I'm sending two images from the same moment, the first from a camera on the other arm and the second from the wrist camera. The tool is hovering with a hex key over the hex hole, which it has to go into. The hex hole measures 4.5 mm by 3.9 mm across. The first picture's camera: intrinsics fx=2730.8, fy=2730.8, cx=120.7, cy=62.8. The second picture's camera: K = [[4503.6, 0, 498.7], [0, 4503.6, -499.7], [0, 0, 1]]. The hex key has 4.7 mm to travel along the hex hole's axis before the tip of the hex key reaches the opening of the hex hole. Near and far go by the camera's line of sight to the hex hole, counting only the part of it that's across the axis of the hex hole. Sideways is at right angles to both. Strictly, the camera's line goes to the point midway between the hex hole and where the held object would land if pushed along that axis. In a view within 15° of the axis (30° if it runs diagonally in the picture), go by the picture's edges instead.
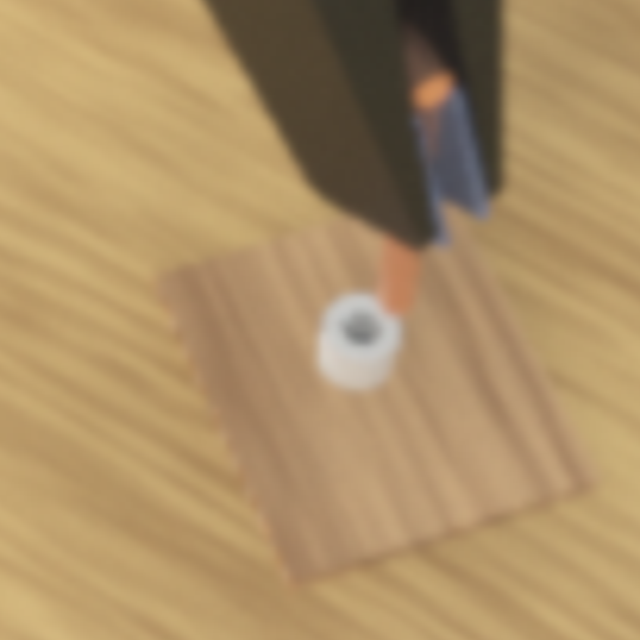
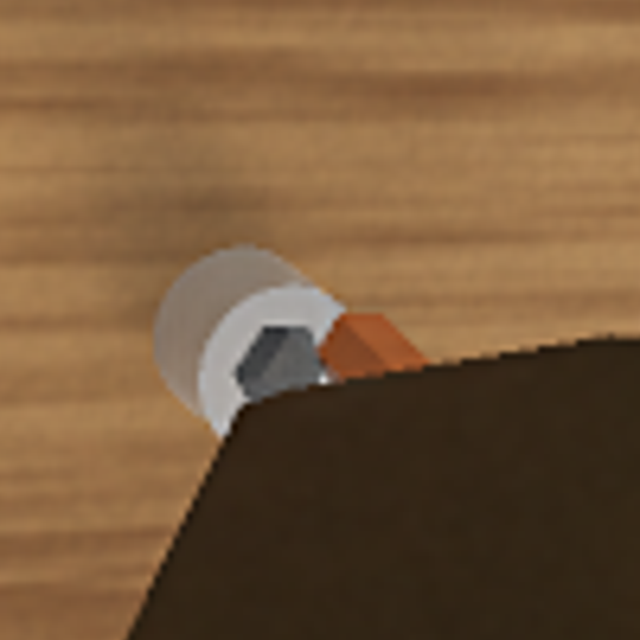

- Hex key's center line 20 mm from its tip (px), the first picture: [411, 174]
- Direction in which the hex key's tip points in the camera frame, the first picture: [0.00, 0.67, 0.75]
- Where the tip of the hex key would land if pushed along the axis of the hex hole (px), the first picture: [390, 329]
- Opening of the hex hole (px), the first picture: [361, 327]
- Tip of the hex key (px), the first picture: [395, 304]
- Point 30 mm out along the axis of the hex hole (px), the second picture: [587, 632]
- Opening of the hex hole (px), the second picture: [280, 370]
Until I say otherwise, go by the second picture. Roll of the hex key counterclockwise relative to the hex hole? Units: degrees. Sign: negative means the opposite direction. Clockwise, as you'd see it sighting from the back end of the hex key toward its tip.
+2
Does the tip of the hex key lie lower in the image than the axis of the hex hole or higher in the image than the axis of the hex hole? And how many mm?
2.8 mm higher
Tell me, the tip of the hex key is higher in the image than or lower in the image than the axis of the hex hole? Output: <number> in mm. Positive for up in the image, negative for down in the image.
+2.8
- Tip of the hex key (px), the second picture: [355, 348]
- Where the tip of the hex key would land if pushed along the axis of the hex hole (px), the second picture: [312, 313]
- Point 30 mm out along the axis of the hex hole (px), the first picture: [395, 153]
